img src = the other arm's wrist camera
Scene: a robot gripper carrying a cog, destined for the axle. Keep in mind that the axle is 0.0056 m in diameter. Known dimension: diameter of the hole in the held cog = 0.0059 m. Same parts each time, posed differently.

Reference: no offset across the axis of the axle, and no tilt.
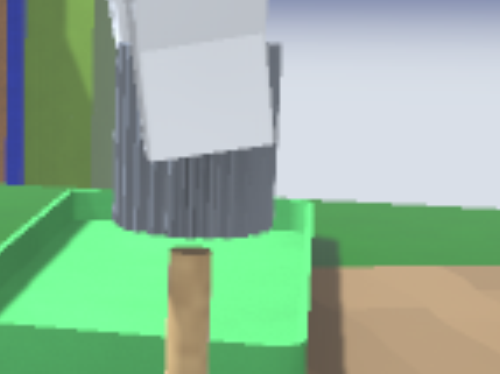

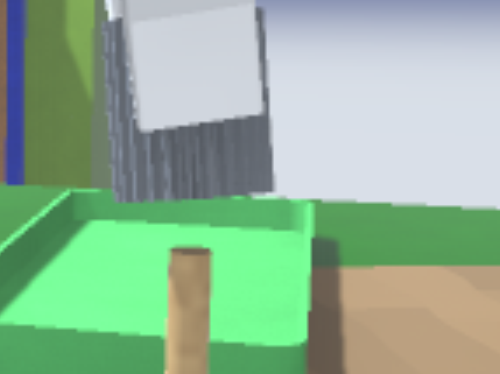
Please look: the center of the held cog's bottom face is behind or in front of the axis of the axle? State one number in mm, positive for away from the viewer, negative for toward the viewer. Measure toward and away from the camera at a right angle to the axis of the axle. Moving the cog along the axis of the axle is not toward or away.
0.0
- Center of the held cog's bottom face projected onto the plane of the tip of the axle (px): (190, 250)
